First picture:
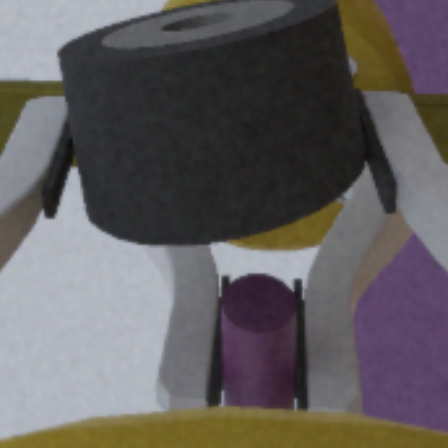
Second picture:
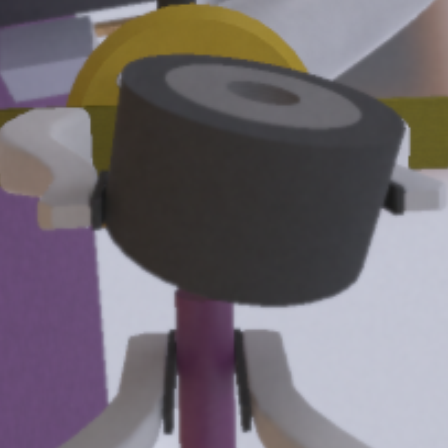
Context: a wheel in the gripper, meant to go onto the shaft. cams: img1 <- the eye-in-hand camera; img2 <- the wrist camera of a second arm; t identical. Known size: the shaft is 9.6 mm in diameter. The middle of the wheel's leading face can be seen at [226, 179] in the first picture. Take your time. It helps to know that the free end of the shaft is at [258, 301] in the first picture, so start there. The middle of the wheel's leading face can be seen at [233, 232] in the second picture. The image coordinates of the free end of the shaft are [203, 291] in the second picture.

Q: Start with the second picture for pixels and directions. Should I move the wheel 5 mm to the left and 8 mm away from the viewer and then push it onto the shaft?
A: Not yet. Swing the wheel's back end 11° to the left and 15° away from the viewer, pivoting on its leading end. Then make that move, and push it straight on.
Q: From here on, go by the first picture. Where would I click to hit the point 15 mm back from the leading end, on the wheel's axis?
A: [206, 70]
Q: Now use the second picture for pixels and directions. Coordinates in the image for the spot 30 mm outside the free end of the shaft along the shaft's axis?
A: [198, 108]
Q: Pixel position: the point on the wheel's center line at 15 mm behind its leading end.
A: [253, 138]
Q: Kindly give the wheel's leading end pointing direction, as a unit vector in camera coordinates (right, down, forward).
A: [-0.17, 0.92, 0.36]
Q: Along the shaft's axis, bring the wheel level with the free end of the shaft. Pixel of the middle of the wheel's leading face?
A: [234, 308]
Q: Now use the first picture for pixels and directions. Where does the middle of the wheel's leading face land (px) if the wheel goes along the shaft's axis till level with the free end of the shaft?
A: [227, 251]
